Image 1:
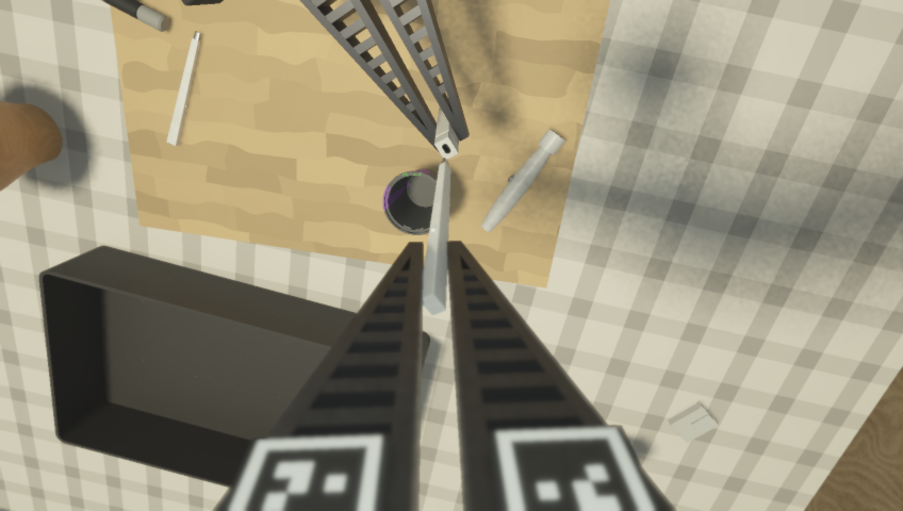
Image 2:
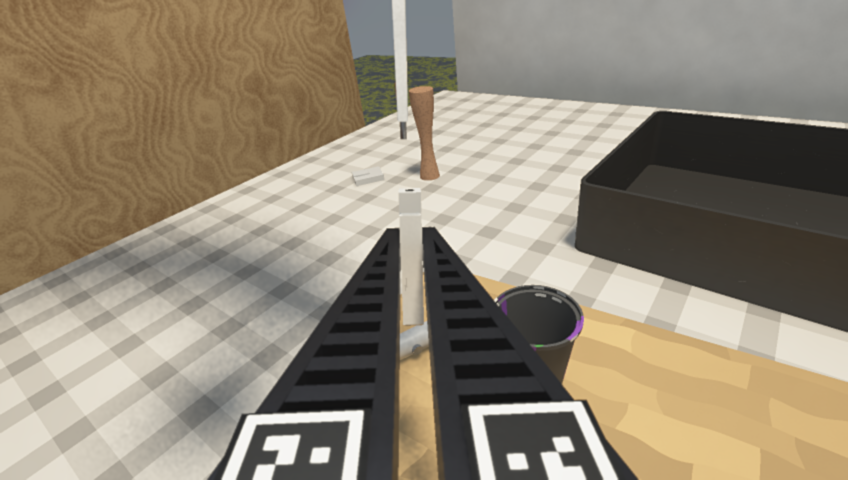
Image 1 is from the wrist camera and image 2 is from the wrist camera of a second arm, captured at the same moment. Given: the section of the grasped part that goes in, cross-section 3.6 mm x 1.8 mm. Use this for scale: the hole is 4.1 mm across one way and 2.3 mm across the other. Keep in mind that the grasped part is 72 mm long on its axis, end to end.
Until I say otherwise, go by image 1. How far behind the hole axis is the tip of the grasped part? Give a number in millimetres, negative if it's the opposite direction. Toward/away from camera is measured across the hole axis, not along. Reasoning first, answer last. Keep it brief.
Image 1: tip at [445, 161], hole at [446, 148]
Image 2: tip at [403, 139], hole at [409, 190]
Let g be the gap along the axis, d the offset away from image 1's camera, and s the offset to the right in image 1
s ≈ 0.1 mm
In image 1 it looks 4.5 mm out along the axis: 0.45 g + 0.89 d = 4.5
In image 2 it looks 13.4 mm out along the axis: 0.99 g + 0.12 d + 0.08 s = 13.4
Solving: g = 13.8 mm, d = -1.9 mm
=> -1.9
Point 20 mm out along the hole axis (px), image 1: [444, 175]
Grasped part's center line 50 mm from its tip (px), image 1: [437, 247]
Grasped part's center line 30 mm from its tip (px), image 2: [399, 14]
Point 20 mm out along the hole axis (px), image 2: [407, 114]
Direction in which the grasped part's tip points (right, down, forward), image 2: [0.02, 0.96, 0.26]
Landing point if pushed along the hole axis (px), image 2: [405, 191]
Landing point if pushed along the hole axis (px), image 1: [447, 144]

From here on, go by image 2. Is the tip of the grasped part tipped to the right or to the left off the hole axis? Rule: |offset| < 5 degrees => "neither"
neither
